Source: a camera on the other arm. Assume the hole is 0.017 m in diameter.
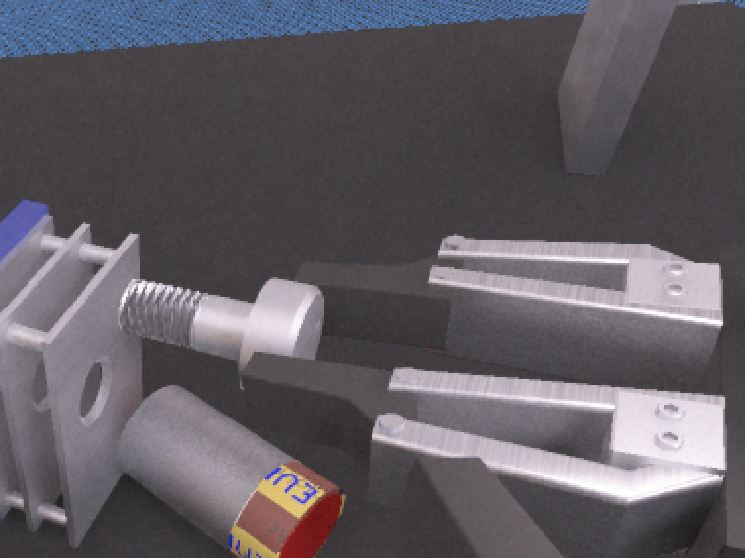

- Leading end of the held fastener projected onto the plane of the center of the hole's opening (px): (128, 304)
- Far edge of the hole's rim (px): (106, 392)
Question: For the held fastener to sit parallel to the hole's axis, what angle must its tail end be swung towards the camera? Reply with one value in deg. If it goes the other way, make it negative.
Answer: -4
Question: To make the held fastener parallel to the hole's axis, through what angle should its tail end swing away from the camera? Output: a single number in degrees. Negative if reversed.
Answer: +4
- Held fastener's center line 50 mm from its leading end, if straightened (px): (306, 349)
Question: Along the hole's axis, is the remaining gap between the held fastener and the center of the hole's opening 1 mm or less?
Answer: Yes
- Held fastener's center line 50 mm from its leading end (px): (304, 345)
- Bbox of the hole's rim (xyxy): [82, 362, 109, 420]
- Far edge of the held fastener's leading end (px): (139, 309)
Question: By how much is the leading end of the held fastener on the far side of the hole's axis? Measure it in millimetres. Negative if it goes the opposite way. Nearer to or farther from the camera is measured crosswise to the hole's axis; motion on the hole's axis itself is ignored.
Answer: +5.6
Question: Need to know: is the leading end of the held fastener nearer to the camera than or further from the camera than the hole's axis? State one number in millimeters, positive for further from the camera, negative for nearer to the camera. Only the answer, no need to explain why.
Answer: +5.6
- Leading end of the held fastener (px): (130, 305)
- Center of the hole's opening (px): (96, 391)
